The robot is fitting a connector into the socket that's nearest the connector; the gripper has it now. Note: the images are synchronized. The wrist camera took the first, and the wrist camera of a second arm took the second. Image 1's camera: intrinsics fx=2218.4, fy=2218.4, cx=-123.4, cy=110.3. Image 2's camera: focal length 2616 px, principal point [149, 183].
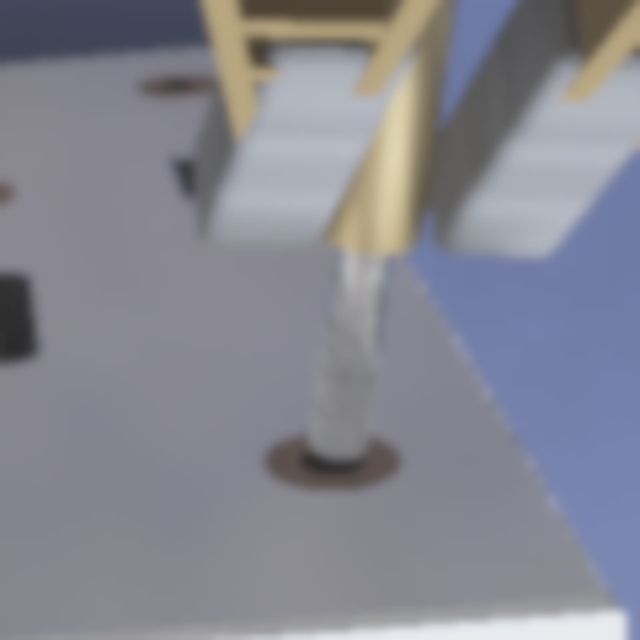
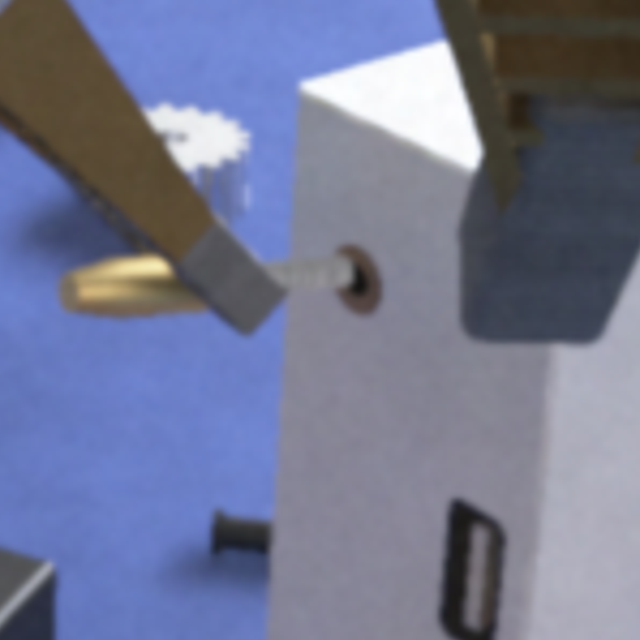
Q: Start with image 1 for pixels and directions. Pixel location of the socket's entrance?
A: [331, 460]
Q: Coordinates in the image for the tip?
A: [336, 449]
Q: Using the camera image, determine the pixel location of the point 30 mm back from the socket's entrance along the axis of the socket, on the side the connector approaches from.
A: [314, 59]
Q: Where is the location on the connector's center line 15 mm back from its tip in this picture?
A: [362, 265]
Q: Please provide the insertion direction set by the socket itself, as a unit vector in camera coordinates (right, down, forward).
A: [0.10, 0.96, 0.28]
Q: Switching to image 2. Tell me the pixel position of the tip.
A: [347, 270]
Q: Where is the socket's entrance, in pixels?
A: [356, 279]
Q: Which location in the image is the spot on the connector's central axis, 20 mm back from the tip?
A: [220, 280]
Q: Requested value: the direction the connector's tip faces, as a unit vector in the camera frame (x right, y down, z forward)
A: [0.83, -0.05, 0.55]
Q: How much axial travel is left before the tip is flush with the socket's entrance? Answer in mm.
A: 2 mm
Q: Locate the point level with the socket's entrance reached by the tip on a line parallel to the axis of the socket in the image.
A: [356, 267]
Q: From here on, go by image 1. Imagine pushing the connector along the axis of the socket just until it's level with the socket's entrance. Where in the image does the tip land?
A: [337, 471]
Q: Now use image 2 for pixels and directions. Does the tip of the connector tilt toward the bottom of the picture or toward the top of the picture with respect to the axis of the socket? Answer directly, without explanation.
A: down
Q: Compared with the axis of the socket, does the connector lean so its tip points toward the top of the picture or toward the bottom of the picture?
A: down
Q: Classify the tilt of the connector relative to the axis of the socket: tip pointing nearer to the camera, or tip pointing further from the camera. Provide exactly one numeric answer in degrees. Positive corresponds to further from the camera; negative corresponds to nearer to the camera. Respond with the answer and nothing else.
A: -1
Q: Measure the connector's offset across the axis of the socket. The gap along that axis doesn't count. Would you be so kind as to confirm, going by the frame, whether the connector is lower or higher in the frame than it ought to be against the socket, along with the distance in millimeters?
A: Higher, 2 mm
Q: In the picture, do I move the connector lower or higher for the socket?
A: Move it lower in the picture.
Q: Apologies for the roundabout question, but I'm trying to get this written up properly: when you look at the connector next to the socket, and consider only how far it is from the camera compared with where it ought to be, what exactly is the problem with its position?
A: It's too close to the camera
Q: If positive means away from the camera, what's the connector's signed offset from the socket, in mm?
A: -1 mm
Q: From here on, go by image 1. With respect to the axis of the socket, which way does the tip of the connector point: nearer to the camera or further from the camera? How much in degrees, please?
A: 8° further
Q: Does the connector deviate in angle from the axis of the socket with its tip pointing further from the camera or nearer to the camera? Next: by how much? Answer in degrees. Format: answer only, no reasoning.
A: 8° further
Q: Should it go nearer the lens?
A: No
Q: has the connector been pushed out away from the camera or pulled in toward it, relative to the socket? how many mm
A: pulled in toward the camera, 2 mm
